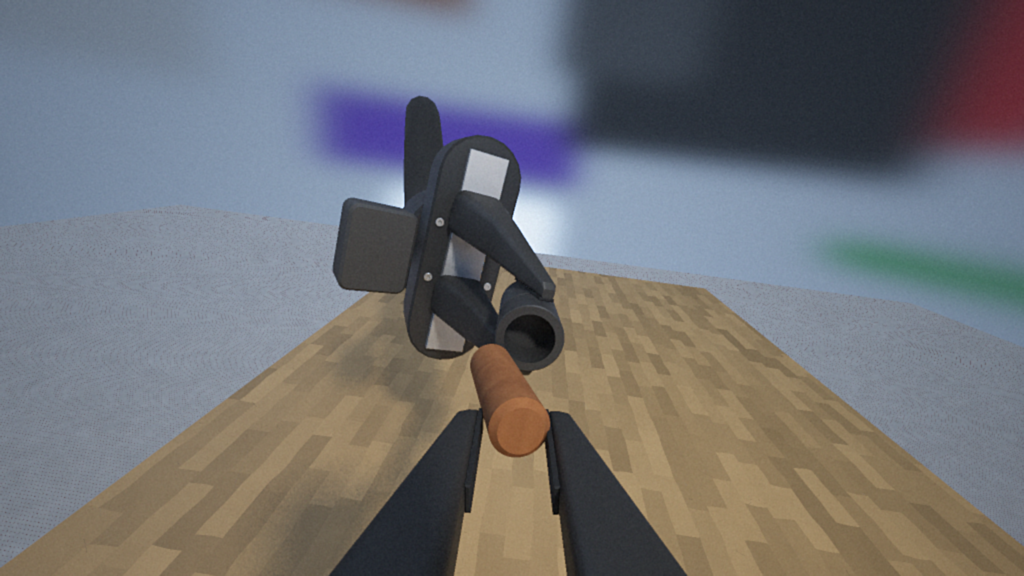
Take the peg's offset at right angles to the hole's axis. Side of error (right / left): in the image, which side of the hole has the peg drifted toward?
Left

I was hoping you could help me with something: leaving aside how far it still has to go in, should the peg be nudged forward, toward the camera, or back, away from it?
forward

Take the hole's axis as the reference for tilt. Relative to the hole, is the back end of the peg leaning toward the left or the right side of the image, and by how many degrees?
Toward the right side, 11.7 degrees

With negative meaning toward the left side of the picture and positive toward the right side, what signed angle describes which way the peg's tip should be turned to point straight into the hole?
+11.7°

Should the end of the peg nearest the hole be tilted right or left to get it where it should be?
right

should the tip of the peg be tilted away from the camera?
no

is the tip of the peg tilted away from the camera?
yes

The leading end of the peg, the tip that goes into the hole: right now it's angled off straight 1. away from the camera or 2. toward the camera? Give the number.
1
